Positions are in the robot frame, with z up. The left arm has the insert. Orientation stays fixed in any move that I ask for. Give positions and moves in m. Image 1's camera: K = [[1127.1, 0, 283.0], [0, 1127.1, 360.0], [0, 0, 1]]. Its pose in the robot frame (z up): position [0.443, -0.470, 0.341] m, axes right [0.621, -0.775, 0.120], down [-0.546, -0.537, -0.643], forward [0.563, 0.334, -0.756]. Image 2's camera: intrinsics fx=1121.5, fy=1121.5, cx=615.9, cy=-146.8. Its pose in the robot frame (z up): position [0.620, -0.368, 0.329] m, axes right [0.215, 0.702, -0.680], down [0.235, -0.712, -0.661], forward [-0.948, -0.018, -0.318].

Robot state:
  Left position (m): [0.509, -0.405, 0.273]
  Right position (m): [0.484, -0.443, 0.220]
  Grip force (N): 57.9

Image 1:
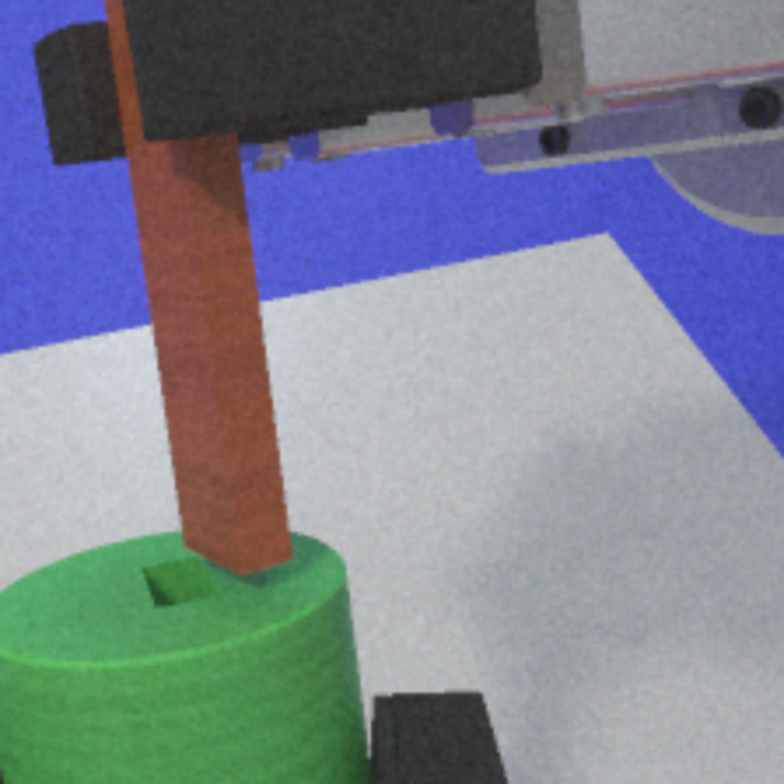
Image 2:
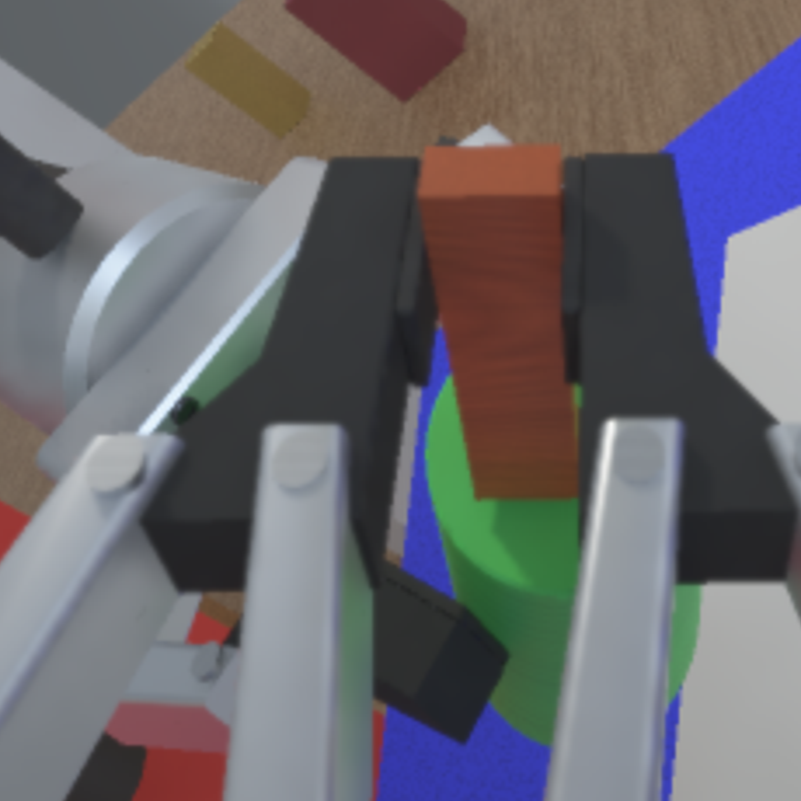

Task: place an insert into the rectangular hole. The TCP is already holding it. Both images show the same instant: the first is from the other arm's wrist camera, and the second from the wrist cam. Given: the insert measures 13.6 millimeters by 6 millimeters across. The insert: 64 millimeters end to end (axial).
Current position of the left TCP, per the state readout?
[0.509, -0.405, 0.273]

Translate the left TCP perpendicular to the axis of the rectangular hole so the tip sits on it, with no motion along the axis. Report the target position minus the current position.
[-0.004, 0.005, -0.002]
